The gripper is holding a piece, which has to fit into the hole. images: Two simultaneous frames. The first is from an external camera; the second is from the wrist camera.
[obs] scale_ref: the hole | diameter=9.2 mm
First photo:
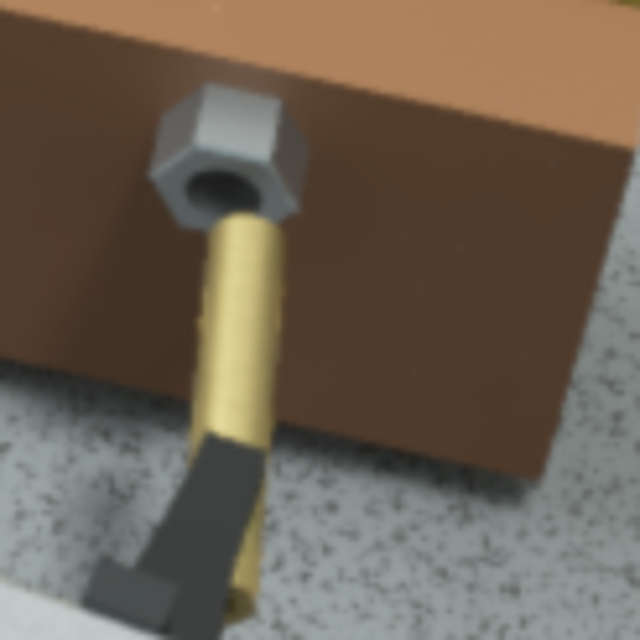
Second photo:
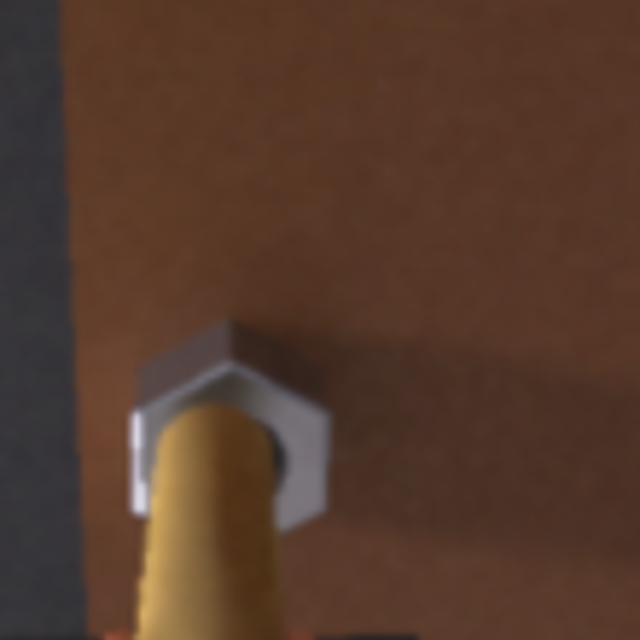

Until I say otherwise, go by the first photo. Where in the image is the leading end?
x=247, y=240

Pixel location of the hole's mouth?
x=223, y=195

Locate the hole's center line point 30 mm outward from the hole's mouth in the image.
x=181, y=401

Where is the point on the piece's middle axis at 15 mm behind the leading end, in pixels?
x=238, y=345

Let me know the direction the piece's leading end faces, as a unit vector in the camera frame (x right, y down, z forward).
[0.15, -0.66, 0.73]

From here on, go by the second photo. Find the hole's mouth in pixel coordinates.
x=231, y=465

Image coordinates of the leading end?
x=215, y=459

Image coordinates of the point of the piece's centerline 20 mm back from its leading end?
x=212, y=566

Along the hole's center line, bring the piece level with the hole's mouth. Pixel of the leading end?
x=216, y=422

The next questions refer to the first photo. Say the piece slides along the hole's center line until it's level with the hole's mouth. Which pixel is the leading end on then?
x=256, y=195

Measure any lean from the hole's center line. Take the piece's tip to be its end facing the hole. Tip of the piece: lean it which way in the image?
Right

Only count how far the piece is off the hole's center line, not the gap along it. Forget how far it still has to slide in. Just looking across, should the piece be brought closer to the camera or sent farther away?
farther away

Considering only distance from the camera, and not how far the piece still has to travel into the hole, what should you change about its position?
Move it farther from the camera

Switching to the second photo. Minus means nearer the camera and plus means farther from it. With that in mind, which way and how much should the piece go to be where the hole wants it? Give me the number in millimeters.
+3.8 mm

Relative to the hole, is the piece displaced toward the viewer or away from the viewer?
Toward the viewer
